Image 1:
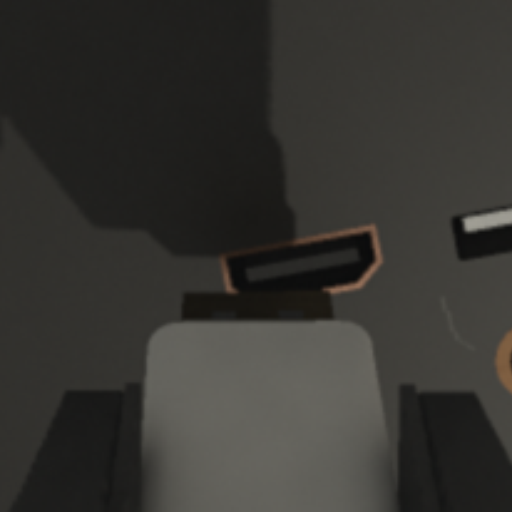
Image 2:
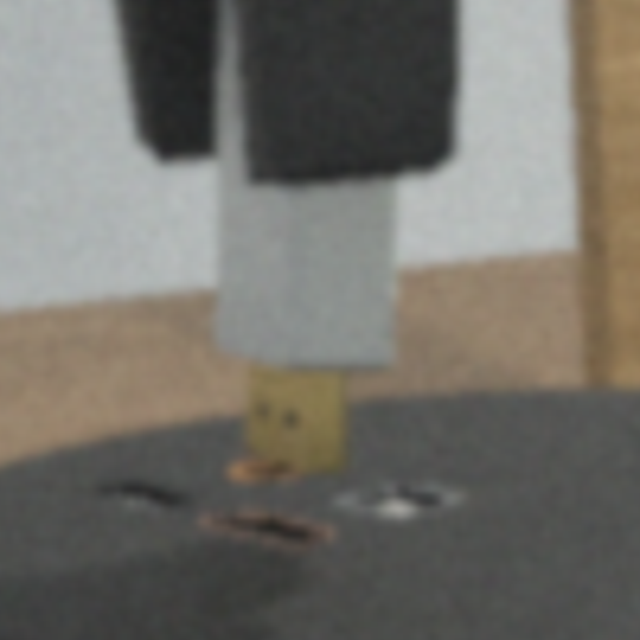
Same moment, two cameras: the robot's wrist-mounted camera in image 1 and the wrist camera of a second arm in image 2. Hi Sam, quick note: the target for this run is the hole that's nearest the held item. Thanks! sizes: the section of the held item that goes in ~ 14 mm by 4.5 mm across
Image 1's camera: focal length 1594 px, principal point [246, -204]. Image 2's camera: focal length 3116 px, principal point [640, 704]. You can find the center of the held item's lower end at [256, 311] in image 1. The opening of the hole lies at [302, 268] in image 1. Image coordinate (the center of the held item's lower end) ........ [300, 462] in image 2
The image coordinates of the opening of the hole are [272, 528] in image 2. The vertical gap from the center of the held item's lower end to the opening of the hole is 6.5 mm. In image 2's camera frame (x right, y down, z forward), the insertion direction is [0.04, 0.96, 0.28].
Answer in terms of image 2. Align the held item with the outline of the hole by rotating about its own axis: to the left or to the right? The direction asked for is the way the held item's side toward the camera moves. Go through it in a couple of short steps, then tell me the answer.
Across its tip, its midline runs from [276, 463] to [325, 462]
Matched to the hole, that would run from [279, 464] to [322, 461]
So it's rolled about 12° to the left
Final answer: Right
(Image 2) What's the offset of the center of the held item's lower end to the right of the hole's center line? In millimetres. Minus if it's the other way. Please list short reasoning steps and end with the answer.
Tip at [300, 462], hole at [272, 528]
Gap along the axis ≈ 6.5 mm
Pushed straight in, it lands at [306, 536]
Its miss has a component of 33.4 px to the right
Scale that way ≈ 11.47 px/mm
Offset = 33.4 / 11.47 = 2.9 mm
Final answer: 2.9
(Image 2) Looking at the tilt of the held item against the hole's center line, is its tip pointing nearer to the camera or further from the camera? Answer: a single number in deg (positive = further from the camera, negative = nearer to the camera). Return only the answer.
-4
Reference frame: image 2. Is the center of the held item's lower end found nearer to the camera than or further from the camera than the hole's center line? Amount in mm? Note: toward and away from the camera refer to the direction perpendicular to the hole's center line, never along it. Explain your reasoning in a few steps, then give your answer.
Image 2: tip at [300, 462], hole at [272, 528]
Image 1: tip at [256, 311], hole at [302, 268]
Let g be the gap along the axis, d the offset away from image 2's camera, and s the offset to the right in image 2
s ≈ 2.9 mm
In image 2 it looks 5.5 mm out along the axis: 0.98 g + 0.22 d = 5.5
In image 1 it looks -4.8 mm across the axis (right is positive): 0.9 d - 0.44 s = -4.8
Solving: g = 6.5 mm, d = -3.9 mm
Final answer: 3.9 mm nearer
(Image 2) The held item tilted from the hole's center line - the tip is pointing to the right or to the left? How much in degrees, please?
5° left
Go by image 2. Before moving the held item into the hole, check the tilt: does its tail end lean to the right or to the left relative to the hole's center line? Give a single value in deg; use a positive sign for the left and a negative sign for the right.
-5
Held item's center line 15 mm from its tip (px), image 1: [261, 409]
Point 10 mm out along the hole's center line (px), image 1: [306, 315]
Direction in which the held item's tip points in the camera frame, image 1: [-0.03, -0.25, 0.97]
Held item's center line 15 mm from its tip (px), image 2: [304, 288]
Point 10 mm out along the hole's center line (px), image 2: [263, 417]
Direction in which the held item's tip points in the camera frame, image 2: [-0.04, 0.98, 0.21]
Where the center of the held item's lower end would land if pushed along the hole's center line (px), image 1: [255, 280]
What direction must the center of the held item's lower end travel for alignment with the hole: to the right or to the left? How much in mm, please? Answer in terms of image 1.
4.7 mm right
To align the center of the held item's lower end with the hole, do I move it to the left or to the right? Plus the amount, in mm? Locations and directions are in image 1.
4.7 mm right
